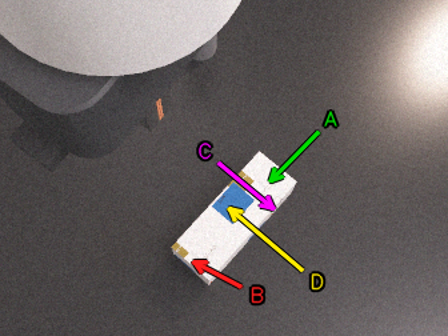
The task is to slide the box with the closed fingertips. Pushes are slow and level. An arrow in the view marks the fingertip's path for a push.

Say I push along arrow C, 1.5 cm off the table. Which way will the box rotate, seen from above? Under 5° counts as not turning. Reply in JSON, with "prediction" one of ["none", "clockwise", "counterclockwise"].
{"prediction": "clockwise"}
